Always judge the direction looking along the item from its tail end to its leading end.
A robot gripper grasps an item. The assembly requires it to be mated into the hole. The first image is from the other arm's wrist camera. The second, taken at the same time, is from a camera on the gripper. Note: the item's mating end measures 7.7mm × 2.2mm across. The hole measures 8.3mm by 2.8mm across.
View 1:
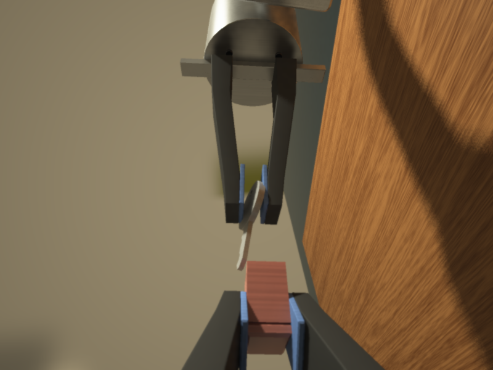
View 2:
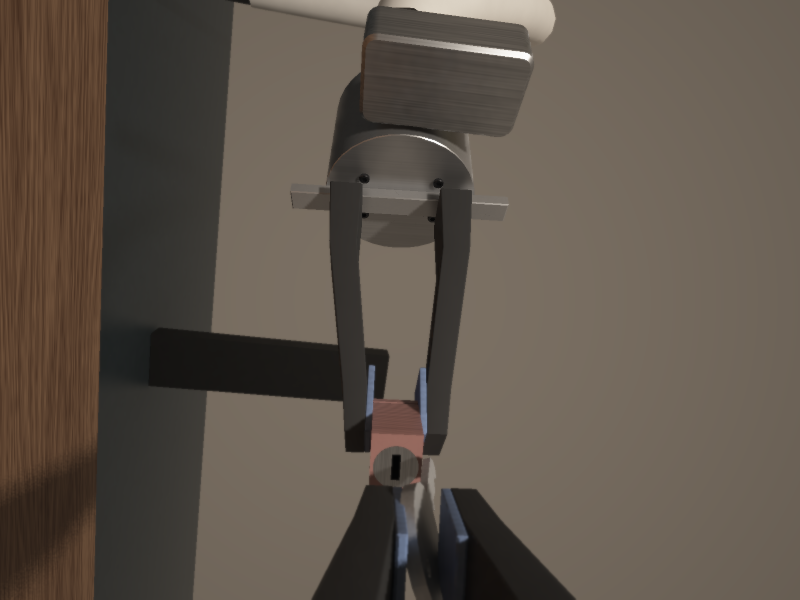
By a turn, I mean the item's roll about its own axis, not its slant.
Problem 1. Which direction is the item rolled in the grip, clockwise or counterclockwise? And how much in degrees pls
19° counterclockwise
